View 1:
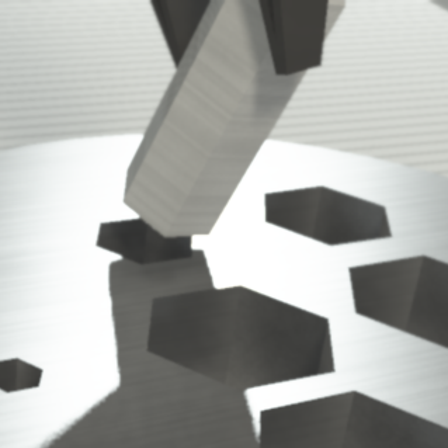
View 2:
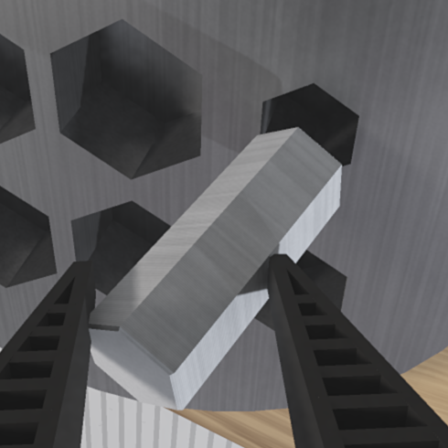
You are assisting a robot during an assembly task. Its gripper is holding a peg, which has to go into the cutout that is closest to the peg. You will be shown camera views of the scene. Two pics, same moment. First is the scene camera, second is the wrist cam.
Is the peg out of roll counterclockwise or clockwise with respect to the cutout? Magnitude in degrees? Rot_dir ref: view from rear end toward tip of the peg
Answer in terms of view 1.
3° counterclockwise
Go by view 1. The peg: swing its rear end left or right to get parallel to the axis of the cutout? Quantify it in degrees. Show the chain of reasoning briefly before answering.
Tip at (166, 204)
50 mm back along its center line: (254, 43)
If it were straight, that would be at (189, 7)
The difference has a component of 67.8 px right
At about 4.34 px/mm, that's 67.8 / 4.34 = 15.6 mm
Its rear end leans asin(15.6 / 50) = 18° that way, so its tip points left
Final answer: 18° left
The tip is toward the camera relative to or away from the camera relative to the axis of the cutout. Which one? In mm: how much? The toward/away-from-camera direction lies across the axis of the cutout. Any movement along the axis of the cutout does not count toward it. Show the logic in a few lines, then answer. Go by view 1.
View 1: tip at (166, 204), cutout at (144, 239)
View 2: tip at (299, 169), cutout at (307, 133)
Let g be the gap along the axis, d the offset away from view 1's camera, and s the offset to the right in view 1
s ≈ 4.6 mm
In view 1 it looks 9.4 mm out along the axis: 0.9 g + 0.44 d = 9.4
In view 2 it looks 0.8 mm across the axis (right is positive): 0.93 d - 0.36 s = 0.8
Solving: g = 9.2 mm, d = 2.6 mm
Final answer: 2.6 mm away
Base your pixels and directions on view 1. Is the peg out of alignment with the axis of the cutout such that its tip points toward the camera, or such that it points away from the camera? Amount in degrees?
12° away
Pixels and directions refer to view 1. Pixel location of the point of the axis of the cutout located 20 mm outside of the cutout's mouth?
(152, 166)
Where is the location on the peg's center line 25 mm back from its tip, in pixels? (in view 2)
(247, 230)
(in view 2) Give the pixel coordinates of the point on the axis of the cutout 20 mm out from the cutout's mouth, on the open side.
(294, 174)
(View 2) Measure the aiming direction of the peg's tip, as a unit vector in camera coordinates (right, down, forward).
[0.56, -0.65, 0.51]
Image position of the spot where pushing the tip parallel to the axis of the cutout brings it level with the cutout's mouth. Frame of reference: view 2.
(305, 150)
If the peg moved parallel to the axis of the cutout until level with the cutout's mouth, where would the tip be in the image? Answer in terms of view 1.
(162, 236)
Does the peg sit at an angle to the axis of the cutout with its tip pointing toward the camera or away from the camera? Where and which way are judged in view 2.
toward
